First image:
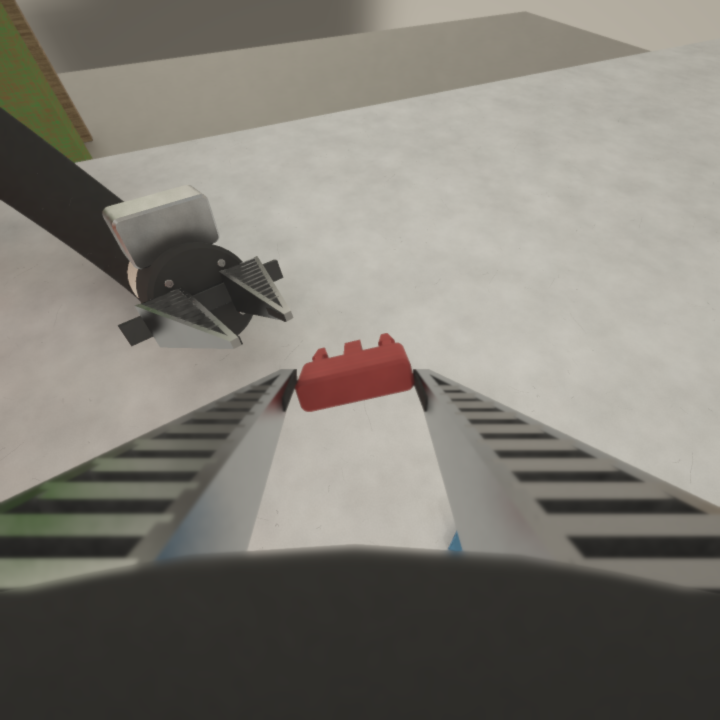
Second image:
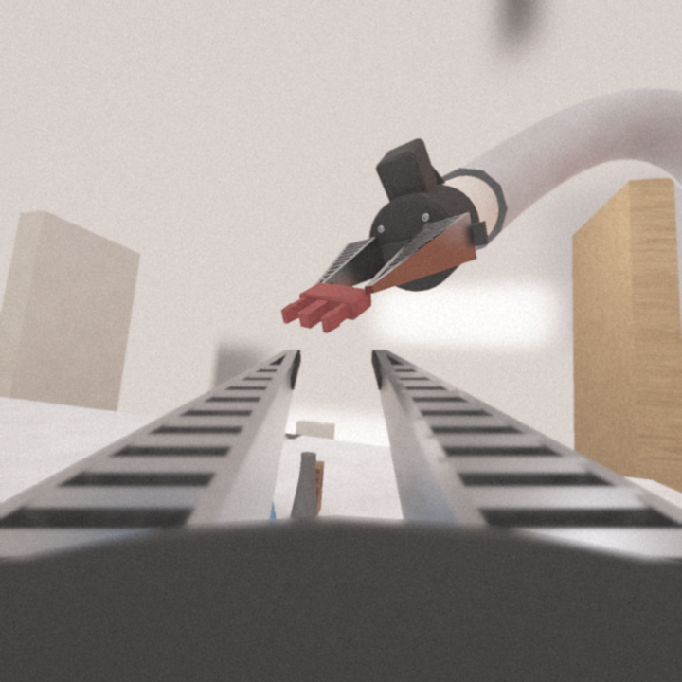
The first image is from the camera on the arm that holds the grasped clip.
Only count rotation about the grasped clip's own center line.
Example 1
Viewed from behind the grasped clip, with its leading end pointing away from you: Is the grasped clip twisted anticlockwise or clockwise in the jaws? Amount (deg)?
anticlockwise, 14°

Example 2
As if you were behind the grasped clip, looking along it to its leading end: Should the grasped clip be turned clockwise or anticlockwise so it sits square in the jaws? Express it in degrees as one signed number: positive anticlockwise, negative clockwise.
-14

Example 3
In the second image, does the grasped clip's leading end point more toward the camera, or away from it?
toward
